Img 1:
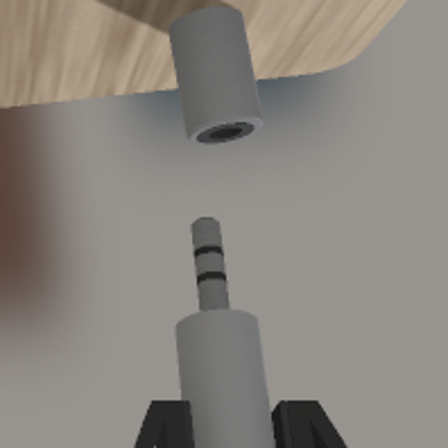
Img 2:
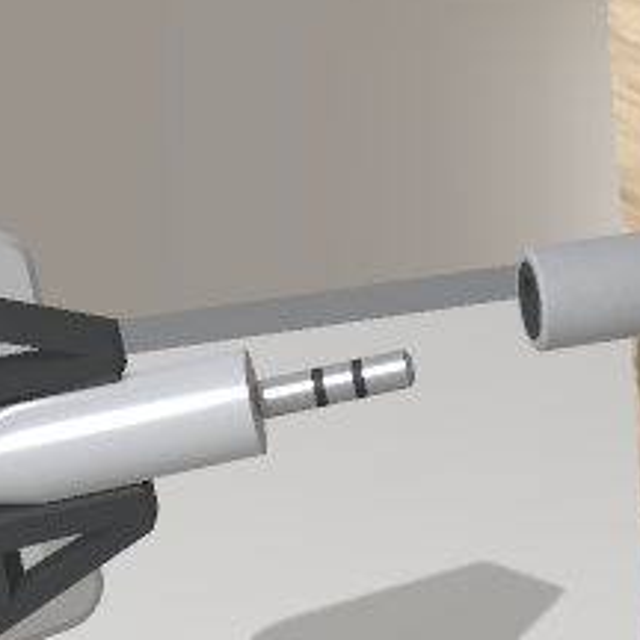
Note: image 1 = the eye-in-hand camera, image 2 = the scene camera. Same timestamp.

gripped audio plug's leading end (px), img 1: (205, 221)
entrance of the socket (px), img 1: (225, 133)
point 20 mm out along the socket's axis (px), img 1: (253, 287)
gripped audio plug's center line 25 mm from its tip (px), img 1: (226, 416)
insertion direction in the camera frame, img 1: [-0.12, -0.97, 0.23]
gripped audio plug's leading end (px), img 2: (412, 367)
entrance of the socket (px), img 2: (529, 300)
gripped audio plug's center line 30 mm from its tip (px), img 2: (73, 440)
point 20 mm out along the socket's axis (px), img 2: (309, 332)
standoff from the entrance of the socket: 11 mm
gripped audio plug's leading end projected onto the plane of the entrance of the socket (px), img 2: (533, 348)
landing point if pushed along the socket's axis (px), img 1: (190, 136)

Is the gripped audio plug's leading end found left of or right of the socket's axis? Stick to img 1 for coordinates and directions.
left

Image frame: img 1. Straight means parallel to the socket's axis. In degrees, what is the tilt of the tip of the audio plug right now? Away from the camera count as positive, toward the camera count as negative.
+16°

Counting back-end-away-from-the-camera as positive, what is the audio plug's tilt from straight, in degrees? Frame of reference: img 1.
-16 degrees

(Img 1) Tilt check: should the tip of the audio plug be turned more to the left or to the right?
left

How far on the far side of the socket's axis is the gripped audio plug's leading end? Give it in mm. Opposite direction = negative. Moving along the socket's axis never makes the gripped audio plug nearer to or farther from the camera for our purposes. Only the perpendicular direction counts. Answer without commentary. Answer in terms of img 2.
+1
